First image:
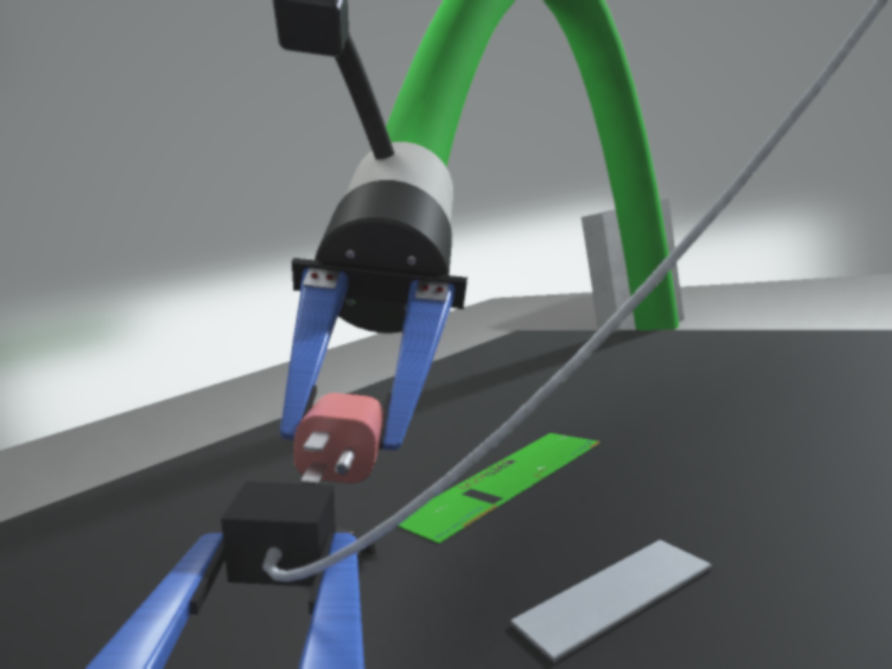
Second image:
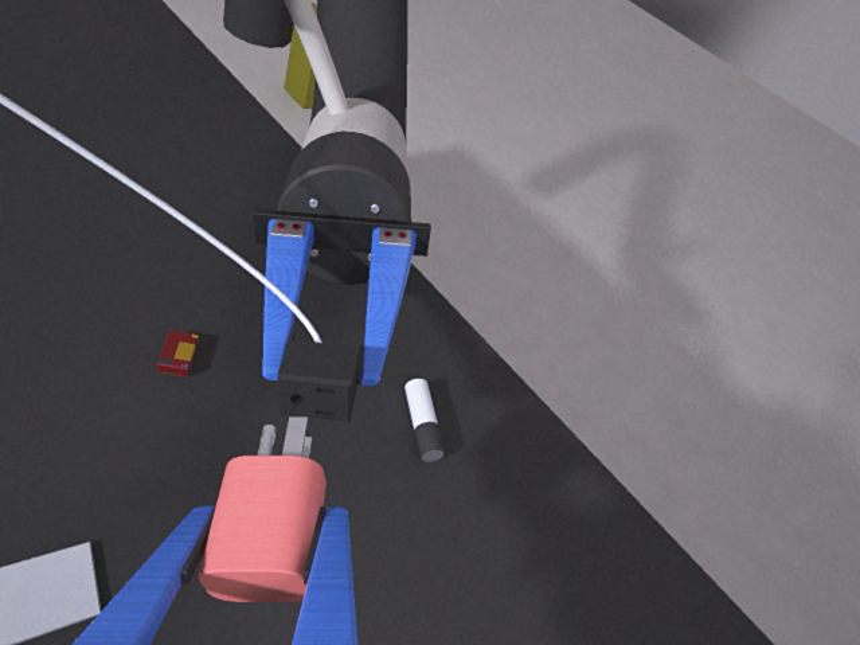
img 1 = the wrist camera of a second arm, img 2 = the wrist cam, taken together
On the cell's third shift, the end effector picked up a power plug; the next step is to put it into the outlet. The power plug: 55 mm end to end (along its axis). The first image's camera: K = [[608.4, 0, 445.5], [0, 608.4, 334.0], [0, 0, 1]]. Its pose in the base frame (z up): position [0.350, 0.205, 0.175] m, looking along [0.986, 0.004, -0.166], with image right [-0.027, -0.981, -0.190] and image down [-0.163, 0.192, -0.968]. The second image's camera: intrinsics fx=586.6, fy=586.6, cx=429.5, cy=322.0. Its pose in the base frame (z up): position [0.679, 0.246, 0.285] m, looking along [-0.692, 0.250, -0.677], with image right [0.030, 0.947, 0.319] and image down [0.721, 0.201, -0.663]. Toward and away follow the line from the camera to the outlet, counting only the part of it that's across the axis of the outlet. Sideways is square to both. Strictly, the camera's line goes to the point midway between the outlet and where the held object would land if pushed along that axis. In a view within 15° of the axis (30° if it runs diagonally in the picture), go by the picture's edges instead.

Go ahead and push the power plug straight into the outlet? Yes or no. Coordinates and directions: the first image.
No. Swing the power plug's back end 9 degrees nearer to the camera, pivoting on its tip. Roll it 5 degrees clockwise, as seen from its back end. Shift the power plug 2.6 mm to the left and 7.2 mm further from the camera. Then slide it straight in.
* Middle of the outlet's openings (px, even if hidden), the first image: (295, 511)
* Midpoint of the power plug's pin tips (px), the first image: (325, 467)
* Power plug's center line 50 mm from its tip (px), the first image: (347, 426)
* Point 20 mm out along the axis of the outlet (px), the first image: (311, 479)
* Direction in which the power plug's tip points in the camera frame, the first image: [0.00, 0.15, -0.99]
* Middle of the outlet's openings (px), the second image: (312, 400)
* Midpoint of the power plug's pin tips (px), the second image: (286, 427)
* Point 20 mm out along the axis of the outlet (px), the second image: (302, 440)
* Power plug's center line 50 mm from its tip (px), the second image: (259, 569)
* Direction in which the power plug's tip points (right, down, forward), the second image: [0.00, -0.73, 0.68]
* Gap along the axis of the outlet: 19.4 mm
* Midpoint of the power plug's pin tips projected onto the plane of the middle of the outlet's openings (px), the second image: (298, 389)
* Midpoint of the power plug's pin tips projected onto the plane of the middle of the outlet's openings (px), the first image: (311, 497)

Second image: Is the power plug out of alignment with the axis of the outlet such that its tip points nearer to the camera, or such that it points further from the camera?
Nearer

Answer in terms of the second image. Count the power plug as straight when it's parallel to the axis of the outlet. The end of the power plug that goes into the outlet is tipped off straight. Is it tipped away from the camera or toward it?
toward

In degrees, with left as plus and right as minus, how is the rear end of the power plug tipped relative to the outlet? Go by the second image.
-5°

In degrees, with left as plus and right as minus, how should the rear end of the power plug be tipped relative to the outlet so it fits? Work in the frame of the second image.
+5°
